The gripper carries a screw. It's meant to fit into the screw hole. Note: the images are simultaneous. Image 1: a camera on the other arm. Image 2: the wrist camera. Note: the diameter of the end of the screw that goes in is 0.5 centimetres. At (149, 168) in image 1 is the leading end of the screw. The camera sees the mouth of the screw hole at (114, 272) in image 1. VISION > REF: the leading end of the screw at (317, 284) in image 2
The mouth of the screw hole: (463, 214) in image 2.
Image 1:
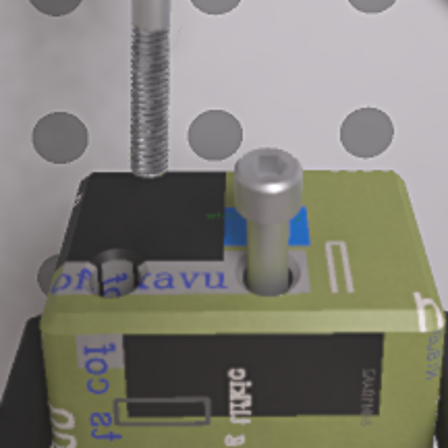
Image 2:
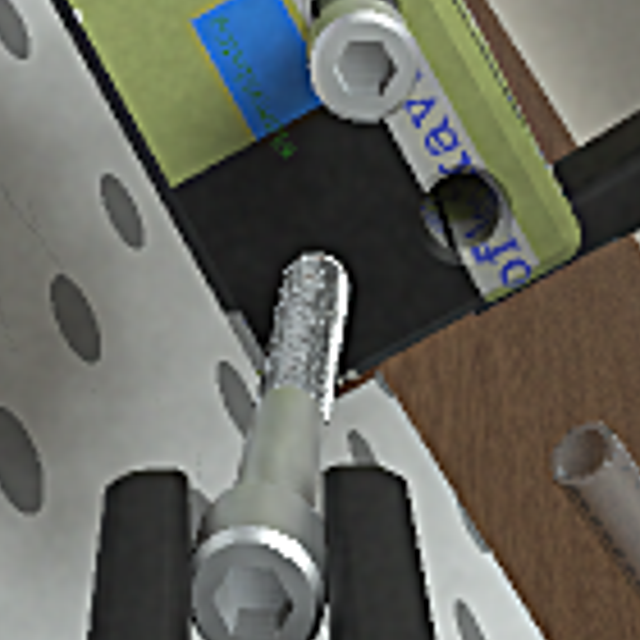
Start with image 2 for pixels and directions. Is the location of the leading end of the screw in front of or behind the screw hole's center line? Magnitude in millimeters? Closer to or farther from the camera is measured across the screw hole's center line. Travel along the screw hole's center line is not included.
Behind, 0.3 mm
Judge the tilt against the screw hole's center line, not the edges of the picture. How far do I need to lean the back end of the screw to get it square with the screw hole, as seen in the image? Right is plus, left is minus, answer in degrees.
9°
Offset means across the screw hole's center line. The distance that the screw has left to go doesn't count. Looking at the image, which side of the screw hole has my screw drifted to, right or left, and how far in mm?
Left, 12.1 mm
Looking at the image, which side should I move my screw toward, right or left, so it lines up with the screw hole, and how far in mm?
Right, 12.1 mm
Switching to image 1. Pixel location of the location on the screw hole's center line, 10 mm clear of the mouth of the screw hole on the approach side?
(109, 202)
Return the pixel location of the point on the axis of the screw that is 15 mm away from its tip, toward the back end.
(150, 58)
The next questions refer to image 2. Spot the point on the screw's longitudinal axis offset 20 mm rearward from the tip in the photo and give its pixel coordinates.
(288, 426)
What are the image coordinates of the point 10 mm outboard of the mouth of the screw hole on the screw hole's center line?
(481, 267)
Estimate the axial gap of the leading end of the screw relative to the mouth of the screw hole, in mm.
5.9 mm
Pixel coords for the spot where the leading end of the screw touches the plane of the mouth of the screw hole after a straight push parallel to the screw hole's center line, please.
(313, 252)
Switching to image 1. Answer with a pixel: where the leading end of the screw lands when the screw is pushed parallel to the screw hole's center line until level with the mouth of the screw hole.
(151, 206)
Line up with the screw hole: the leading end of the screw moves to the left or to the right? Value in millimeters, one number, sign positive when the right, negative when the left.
-4.9
